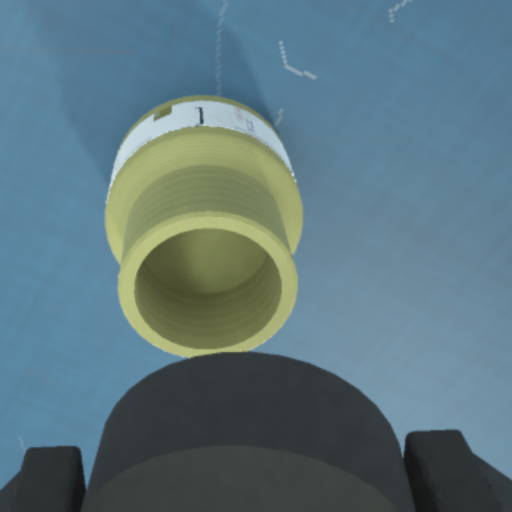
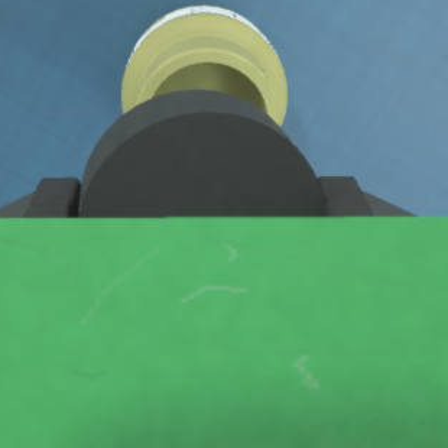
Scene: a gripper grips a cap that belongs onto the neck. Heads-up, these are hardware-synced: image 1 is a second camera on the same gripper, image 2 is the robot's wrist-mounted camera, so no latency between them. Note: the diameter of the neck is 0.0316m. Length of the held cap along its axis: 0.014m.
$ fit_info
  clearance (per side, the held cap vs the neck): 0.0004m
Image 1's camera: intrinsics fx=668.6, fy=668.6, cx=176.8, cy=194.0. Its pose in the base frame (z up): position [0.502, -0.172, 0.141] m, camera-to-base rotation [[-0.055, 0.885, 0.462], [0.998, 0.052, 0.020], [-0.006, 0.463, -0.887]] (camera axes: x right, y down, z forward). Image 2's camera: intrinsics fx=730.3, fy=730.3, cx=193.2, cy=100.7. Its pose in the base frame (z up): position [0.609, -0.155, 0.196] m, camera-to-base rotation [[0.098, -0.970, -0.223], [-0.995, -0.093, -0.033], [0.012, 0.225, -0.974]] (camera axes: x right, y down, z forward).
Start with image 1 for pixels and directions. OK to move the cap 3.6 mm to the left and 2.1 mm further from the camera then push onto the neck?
No. Swing the cap's rear end 6° to the right, pivoting on its leading end. Then make that move, and slide it straight on.
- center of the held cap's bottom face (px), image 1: (247, 468)
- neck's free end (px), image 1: (207, 291)
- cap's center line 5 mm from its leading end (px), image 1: (246, 504)
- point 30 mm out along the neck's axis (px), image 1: (215, 423)
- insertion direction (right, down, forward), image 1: [0.01, -0.46, 0.89]
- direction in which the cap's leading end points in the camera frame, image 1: [0.11, -0.44, 0.89]
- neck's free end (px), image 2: (207, 121)
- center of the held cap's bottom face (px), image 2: (193, 197)
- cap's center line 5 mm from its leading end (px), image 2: (196, 209)
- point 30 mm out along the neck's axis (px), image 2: (212, 165)
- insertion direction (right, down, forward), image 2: [-0.01, -0.23, 0.97]
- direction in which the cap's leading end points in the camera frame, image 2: [-0.12, -0.25, 0.96]
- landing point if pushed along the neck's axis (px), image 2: (191, 132)
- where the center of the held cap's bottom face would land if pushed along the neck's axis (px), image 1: (227, 280)
